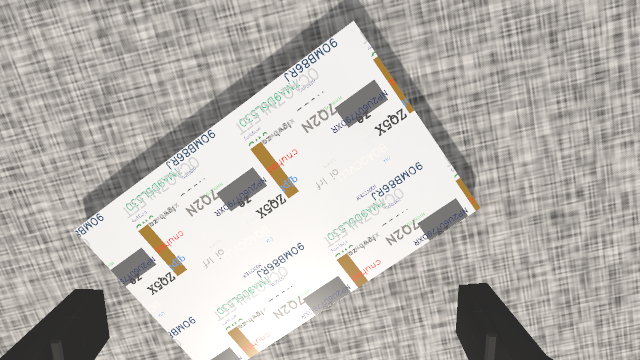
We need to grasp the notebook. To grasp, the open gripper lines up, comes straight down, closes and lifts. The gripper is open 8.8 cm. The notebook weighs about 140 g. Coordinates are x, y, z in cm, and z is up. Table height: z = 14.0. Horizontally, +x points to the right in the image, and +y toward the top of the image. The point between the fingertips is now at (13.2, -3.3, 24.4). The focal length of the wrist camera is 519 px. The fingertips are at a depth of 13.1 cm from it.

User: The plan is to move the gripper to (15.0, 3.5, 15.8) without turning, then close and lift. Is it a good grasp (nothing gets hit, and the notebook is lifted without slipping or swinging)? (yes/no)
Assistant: no

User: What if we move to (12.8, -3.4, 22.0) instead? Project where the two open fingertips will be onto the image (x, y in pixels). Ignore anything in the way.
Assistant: (126, 277) and (423, 272)

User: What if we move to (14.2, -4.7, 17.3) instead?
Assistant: (207, 252) and (432, 249)

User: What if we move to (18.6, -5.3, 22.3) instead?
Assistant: (323, 335) and (615, 331)

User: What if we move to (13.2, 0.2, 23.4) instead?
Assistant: (107, 171) and (456, 166)
